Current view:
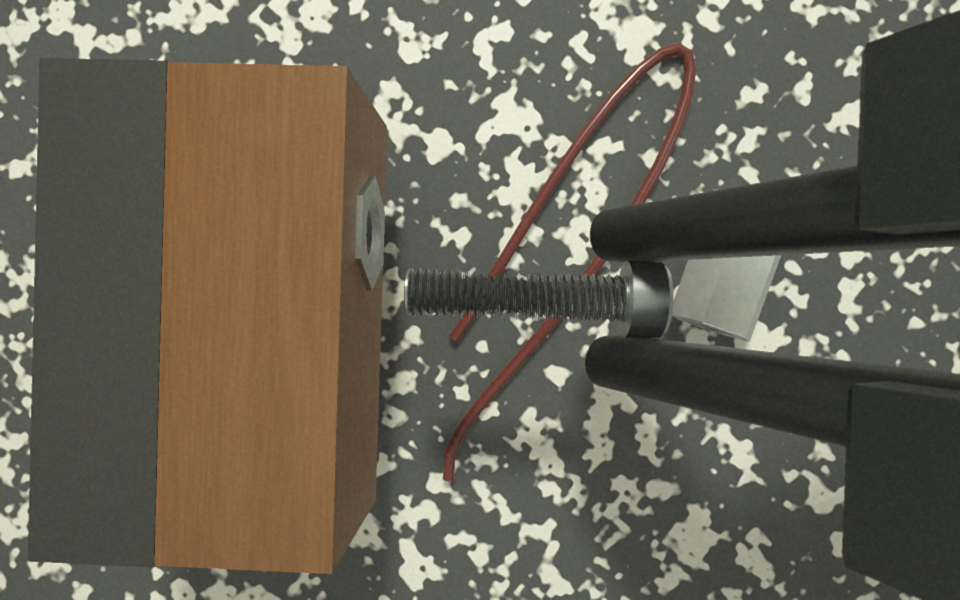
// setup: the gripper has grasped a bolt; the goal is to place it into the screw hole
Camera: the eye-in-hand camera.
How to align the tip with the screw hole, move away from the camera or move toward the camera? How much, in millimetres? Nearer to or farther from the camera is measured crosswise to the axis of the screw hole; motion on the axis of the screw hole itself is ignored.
Away, 8 mm

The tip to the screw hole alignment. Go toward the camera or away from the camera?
Away

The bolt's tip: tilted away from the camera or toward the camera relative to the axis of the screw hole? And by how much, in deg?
0°
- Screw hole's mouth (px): (373, 233)
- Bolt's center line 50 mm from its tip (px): (653, 300)
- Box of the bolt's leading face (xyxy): [403, 268, 411, 315]
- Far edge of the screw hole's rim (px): (379, 234)
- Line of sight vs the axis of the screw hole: 77°
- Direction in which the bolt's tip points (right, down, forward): [-1.00, -0.03, 0.03]
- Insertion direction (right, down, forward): [-1.00, -0.03, 0.03]
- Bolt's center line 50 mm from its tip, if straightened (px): (653, 300)
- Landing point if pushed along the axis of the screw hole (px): (364, 290)
